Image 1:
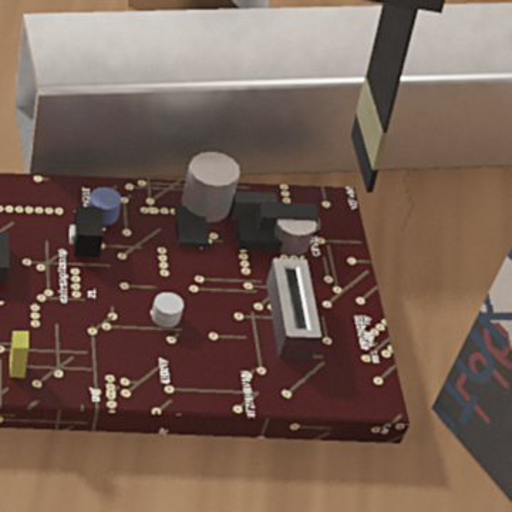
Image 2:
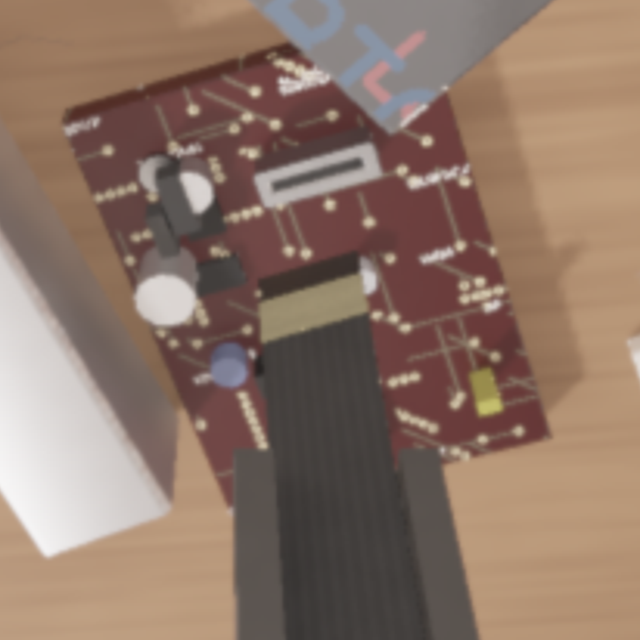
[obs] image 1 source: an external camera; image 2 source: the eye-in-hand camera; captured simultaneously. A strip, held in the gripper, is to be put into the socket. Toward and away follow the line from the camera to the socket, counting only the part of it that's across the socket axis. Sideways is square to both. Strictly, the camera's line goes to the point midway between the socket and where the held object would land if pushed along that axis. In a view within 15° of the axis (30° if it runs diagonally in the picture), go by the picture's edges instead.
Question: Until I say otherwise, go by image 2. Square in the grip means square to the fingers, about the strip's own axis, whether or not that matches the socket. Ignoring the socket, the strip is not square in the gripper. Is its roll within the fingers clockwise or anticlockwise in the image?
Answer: Anticlockwise
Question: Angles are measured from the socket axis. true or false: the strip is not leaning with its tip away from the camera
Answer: true
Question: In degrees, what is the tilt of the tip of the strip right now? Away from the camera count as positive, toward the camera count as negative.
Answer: -5°
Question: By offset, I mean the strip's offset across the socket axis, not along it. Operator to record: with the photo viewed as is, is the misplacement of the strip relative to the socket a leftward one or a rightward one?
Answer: Leftward
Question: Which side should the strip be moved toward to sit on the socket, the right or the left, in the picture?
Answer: right
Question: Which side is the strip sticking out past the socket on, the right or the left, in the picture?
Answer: left
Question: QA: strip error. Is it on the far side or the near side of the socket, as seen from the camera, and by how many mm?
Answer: Near side, 3 mm
